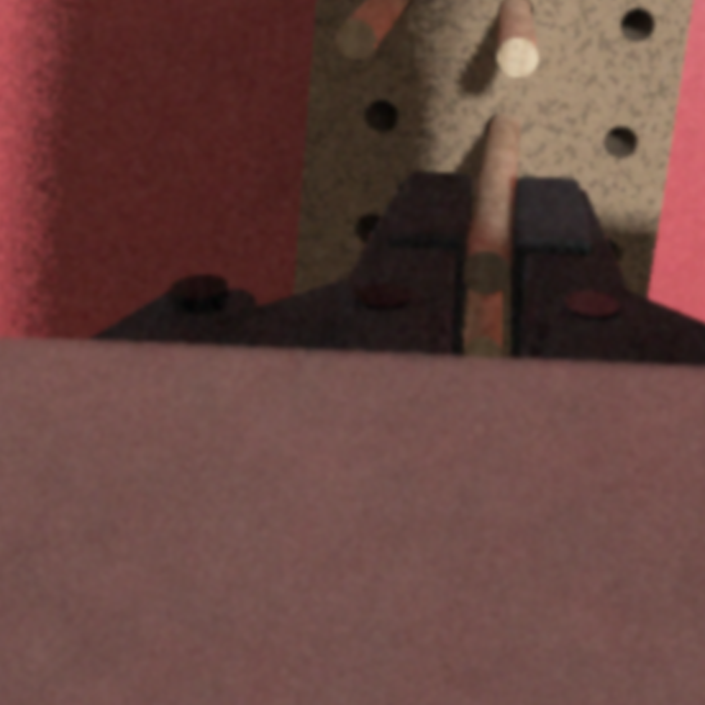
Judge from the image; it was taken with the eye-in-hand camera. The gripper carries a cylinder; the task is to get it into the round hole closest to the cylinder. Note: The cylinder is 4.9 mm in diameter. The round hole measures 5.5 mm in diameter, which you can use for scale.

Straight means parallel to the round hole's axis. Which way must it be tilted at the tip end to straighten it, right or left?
left
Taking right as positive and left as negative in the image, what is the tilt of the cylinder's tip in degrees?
2°
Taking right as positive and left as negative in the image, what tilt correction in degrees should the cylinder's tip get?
-2°
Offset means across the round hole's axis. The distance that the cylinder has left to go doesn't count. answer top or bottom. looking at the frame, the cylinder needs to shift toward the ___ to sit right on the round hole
bottom
